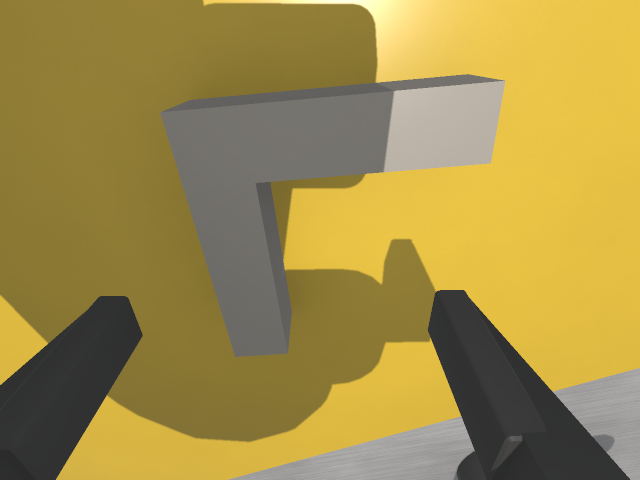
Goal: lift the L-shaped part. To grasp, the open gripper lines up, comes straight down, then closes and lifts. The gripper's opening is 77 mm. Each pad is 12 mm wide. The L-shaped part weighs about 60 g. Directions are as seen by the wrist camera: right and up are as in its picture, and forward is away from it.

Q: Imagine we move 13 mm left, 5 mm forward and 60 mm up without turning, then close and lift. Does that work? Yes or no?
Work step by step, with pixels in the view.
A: Open fingertips: (99, 94) and (377, 89)
Their height above the table: 8 mm
Way in: a finger hits the L-shaped part at (388, 124).
Answer: No

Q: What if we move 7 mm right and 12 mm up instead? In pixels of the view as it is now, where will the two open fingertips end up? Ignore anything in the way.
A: (164, 268) and (458, 263)

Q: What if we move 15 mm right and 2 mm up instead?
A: (195, 309) and (488, 304)

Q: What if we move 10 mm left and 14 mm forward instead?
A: (128, 305) and (382, 301)

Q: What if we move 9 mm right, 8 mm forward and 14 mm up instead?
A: (182, 261) and (452, 257)

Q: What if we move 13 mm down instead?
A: (136, 366) and (430, 361)

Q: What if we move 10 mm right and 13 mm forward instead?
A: (194, 306) and (451, 302)
